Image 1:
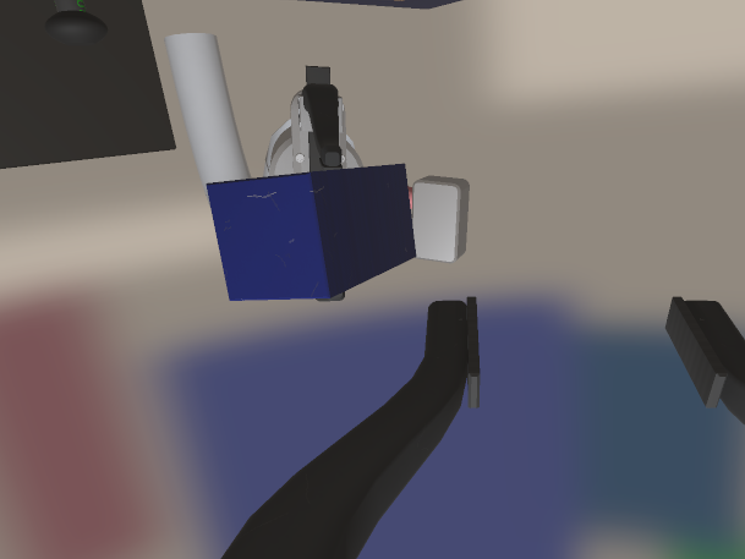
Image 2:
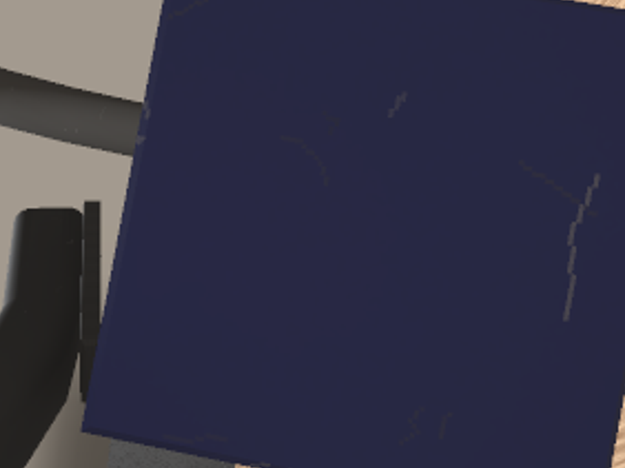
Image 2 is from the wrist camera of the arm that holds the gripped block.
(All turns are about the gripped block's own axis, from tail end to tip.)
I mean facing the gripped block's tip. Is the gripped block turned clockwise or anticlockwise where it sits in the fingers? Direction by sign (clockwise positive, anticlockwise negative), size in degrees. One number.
-11
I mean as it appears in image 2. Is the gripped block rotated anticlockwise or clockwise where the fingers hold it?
clockwise
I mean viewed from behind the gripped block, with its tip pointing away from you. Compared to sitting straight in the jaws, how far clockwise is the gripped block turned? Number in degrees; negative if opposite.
11
